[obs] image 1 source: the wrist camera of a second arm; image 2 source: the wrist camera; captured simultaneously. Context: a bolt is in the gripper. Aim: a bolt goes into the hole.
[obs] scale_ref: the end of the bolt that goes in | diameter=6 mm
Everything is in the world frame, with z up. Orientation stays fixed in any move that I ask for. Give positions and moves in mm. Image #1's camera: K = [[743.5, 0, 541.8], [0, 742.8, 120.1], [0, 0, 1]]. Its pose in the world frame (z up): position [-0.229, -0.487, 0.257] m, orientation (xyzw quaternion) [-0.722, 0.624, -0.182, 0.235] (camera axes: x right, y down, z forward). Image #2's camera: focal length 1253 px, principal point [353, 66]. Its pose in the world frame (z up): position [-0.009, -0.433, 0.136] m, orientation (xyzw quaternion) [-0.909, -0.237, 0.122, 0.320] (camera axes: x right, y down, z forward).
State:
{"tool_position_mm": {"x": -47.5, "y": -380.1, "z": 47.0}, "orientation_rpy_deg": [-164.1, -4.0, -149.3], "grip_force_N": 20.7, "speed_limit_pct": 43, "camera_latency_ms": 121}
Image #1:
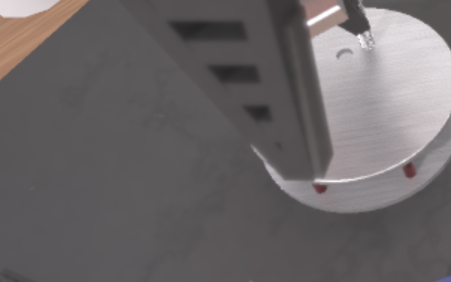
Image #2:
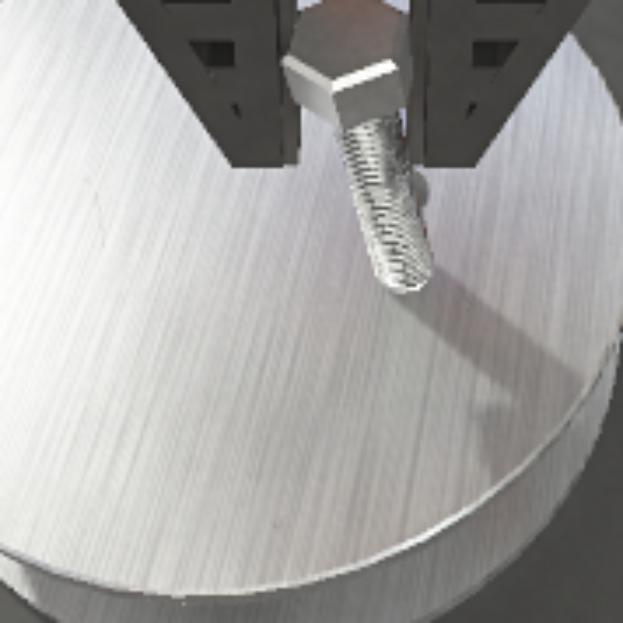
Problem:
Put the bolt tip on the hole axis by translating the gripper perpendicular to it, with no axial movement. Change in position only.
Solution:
{"x": -5.6, "y": 8.4, "z": 0.0}
